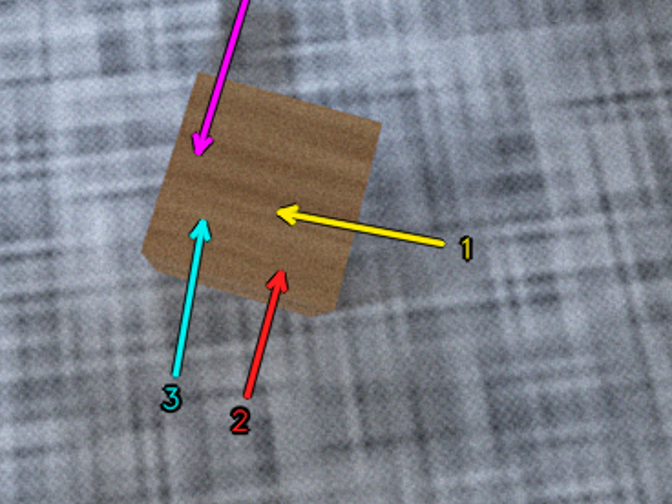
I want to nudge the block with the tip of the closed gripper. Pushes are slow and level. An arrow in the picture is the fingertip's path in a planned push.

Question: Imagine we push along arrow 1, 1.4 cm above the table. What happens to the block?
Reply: It slides along with almost no turn.
